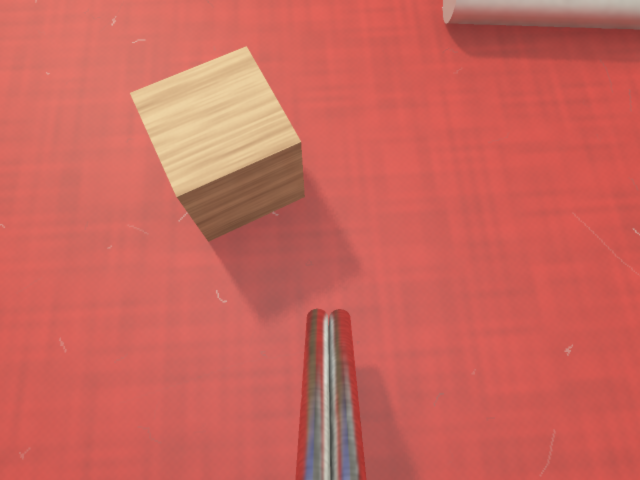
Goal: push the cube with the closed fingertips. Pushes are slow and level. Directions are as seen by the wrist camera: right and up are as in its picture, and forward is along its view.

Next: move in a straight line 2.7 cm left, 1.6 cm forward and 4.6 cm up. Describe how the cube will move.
It slides along with almost no turn.

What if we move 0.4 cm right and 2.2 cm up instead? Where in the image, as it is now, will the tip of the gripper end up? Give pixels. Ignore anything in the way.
[340, 269]

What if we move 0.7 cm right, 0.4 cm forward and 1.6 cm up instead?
[351, 287]

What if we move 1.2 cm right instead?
[367, 342]

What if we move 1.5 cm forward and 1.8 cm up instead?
[327, 278]

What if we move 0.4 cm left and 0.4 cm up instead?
[314, 328]
